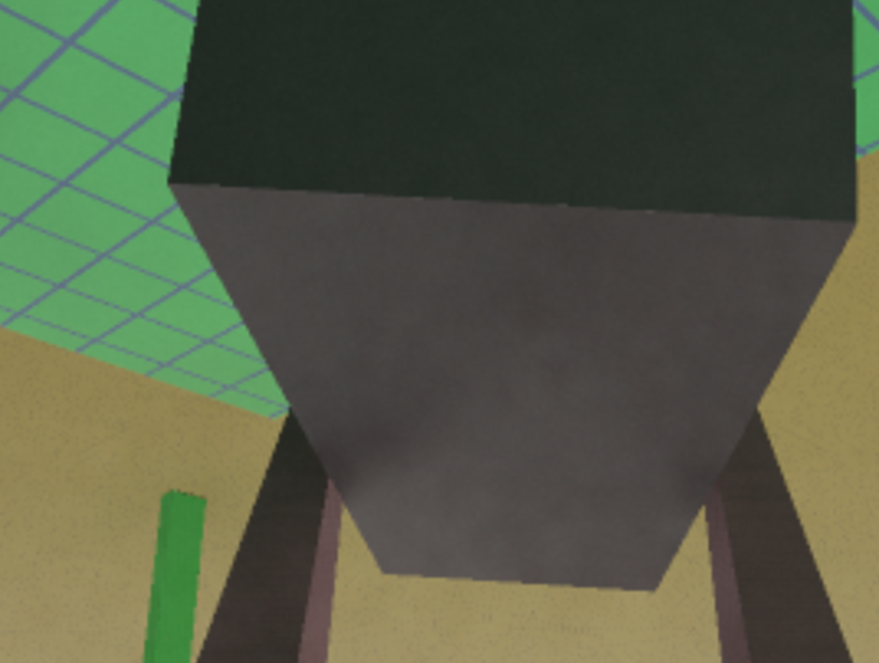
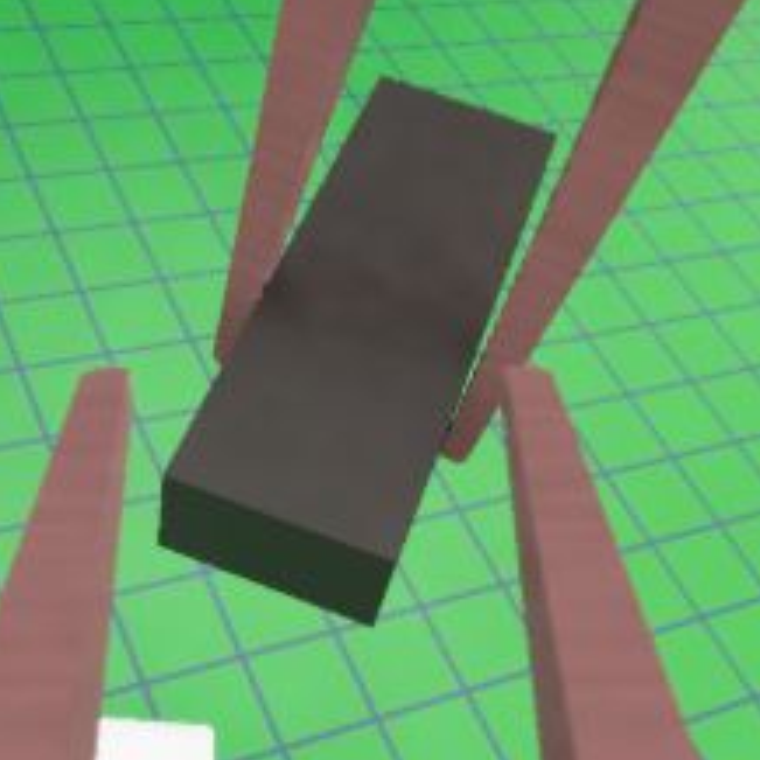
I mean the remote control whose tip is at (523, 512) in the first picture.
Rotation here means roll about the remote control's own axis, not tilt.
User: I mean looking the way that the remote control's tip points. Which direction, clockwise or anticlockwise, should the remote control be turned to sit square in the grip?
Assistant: Anticlockwise
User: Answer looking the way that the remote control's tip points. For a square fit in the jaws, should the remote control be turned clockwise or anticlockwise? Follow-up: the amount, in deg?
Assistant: 4° anticlockwise
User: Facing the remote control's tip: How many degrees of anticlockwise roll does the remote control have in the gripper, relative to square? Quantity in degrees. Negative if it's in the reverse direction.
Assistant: +4
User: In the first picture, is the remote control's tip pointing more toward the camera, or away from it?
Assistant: Away
